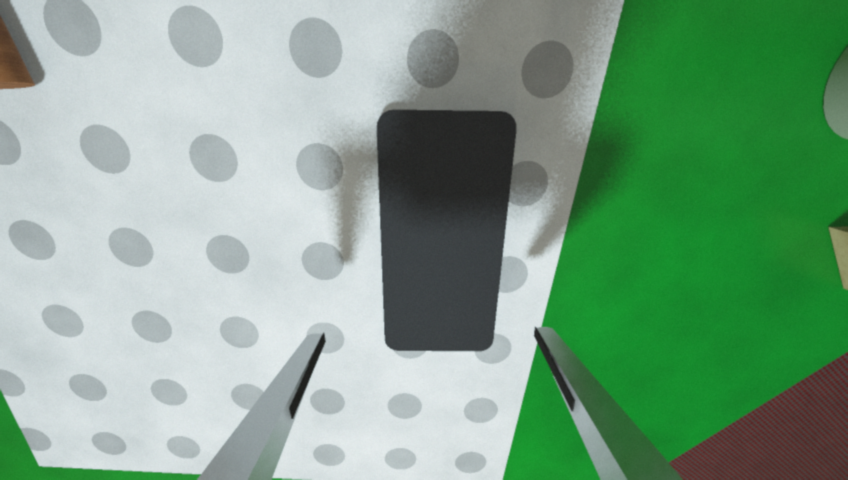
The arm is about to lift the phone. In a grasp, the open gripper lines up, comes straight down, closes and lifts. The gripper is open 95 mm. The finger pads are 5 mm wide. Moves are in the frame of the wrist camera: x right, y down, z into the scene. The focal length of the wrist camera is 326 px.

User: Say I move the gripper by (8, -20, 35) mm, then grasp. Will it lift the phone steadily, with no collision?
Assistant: Yes.

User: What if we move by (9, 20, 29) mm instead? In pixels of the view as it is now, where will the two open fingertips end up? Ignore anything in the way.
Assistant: (357, 357) and (532, 352)

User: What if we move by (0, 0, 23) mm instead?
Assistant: (338, 324) and (519, 318)

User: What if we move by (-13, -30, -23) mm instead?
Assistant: (274, 277) and (521, 270)

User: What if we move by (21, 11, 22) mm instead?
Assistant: (377, 346) and (559, 340)
